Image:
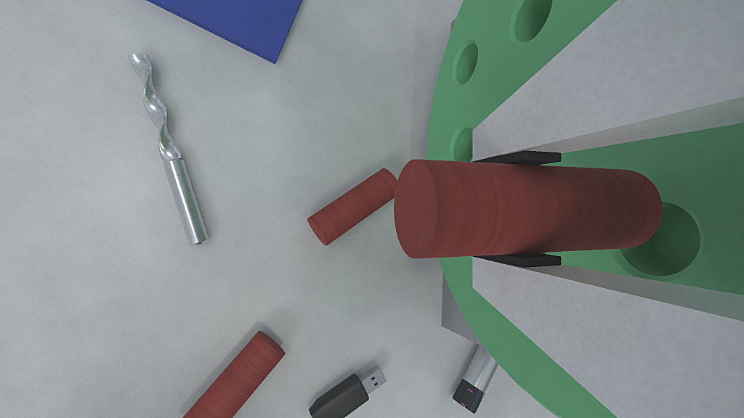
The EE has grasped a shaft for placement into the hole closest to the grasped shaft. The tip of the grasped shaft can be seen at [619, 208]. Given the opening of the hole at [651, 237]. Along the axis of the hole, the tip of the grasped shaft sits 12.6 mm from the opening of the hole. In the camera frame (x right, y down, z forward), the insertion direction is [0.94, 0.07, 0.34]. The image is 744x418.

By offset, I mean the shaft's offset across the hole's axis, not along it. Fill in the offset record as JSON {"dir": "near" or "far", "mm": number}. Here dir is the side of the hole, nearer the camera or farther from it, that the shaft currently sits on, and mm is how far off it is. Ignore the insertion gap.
{"dir": "near", "mm": 1.0}
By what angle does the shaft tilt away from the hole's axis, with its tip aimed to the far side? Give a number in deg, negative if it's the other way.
-1
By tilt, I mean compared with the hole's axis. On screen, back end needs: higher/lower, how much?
Higher, 4°
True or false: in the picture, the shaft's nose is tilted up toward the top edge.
True
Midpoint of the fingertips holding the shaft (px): [486, 209]
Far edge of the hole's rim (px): [614, 233]
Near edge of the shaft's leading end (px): [662, 210]
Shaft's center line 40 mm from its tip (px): [457, 208]
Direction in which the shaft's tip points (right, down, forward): [0.95, 0.00, 0.32]
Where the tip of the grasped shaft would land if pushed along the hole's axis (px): [658, 212]
